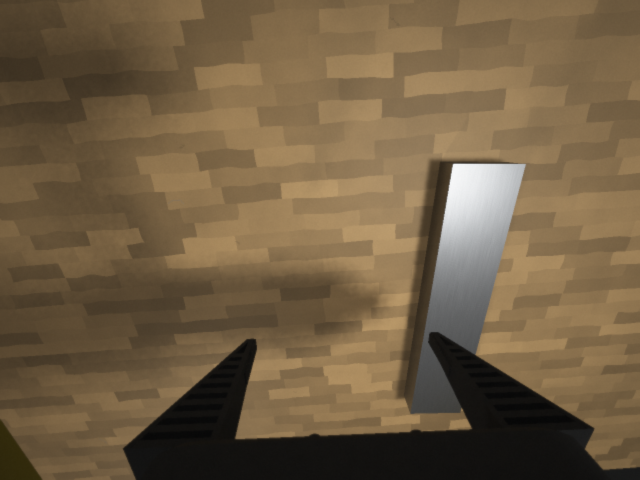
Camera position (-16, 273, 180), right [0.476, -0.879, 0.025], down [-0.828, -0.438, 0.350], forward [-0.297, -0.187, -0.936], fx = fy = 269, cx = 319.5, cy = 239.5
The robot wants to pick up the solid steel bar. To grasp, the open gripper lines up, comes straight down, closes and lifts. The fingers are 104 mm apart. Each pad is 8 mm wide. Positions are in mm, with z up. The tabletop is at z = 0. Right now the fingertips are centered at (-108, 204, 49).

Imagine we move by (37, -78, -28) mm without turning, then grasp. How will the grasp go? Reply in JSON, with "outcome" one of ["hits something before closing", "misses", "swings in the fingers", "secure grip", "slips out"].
{"outcome": "misses"}

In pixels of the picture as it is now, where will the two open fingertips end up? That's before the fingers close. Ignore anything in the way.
(386, 317) and (530, 312)

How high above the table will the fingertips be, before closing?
21 mm

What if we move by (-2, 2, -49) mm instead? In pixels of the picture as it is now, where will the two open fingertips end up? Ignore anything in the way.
(266, 299) and (399, 295)

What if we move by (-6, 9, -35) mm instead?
(252, 310) and (395, 305)

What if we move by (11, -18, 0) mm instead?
(291, 341) and (463, 334)

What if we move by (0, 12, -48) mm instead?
(254, 292) and (390, 288)

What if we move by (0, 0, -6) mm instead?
(258, 336) and (424, 330)

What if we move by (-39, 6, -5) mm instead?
(226, 377) and (383, 371)
